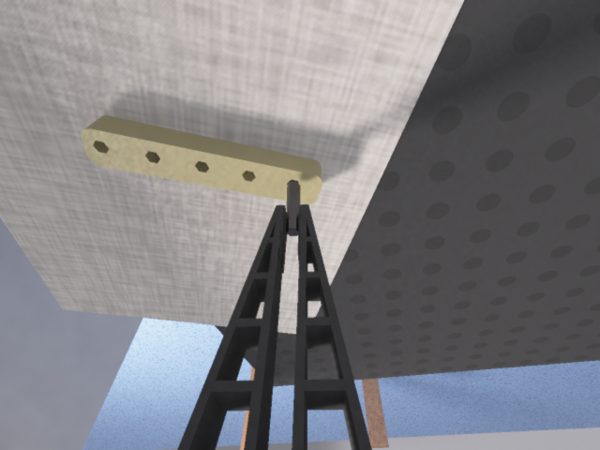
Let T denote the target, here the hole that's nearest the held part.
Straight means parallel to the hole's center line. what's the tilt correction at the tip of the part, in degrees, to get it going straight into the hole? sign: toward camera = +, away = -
-9.2°

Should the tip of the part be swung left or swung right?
It should be swung right.

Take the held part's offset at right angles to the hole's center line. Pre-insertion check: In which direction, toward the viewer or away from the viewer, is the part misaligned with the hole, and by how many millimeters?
Toward the viewer, 3.1 mm

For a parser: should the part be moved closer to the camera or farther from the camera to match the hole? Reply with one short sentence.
It should be moved farther from the camera.

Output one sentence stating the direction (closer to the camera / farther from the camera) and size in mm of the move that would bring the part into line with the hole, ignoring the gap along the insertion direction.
Move it 3.1 mm farther from the camera.

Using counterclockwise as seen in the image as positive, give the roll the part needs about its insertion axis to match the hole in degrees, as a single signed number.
-15.8
